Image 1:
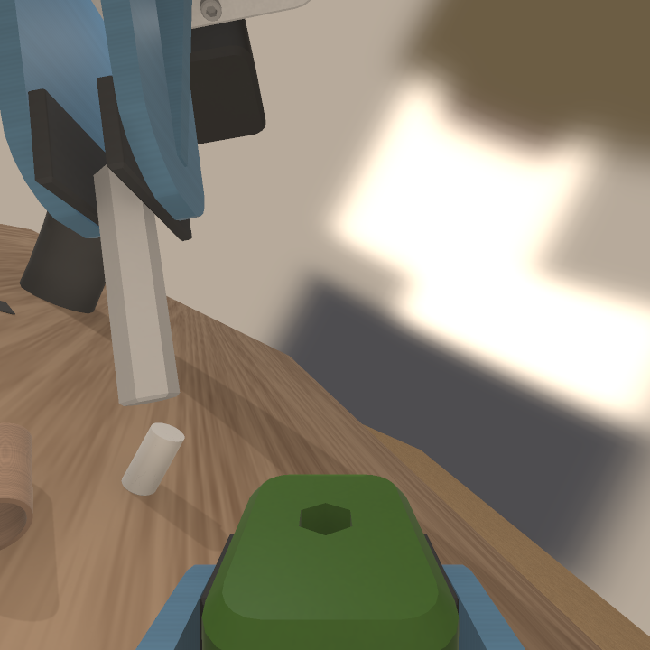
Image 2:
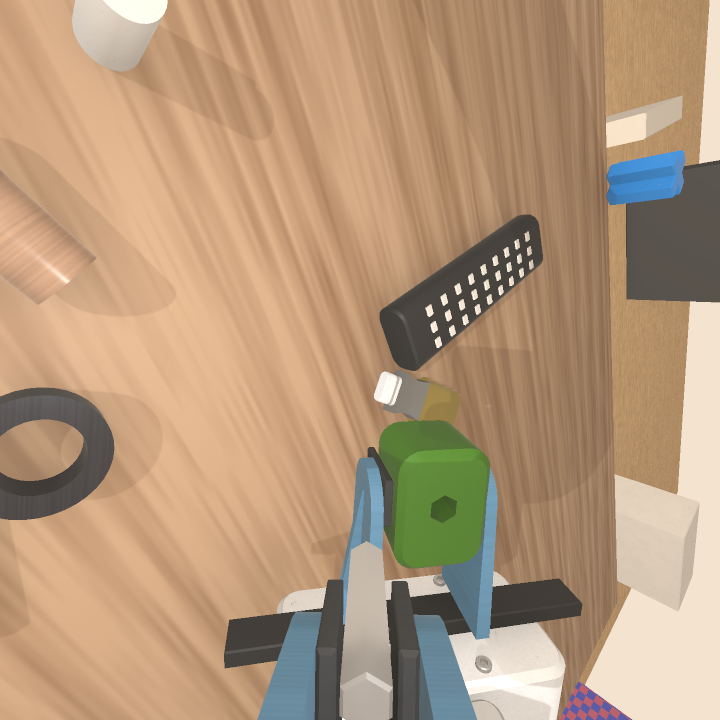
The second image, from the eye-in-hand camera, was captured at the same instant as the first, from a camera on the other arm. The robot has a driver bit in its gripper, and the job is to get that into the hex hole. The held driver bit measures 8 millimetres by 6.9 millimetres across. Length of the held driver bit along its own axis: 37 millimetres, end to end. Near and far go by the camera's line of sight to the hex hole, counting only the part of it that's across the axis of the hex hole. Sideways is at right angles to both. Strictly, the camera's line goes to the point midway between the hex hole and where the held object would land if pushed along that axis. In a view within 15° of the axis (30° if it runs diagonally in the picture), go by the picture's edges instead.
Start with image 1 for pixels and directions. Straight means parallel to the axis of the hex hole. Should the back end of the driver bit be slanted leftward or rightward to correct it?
It should be slanted rightward.
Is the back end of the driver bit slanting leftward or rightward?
It slants leftward.
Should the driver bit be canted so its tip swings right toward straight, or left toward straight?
Left
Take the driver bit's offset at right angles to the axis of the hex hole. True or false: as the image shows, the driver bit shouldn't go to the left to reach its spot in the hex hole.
True
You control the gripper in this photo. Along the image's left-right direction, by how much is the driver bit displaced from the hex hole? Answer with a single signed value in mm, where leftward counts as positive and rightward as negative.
+24.3 mm
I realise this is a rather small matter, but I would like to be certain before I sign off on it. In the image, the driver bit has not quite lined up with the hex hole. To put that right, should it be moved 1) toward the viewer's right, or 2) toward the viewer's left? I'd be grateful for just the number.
1
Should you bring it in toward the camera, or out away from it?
In toward the camera
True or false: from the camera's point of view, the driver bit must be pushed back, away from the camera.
False
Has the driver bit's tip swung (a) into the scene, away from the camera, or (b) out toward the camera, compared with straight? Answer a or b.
b
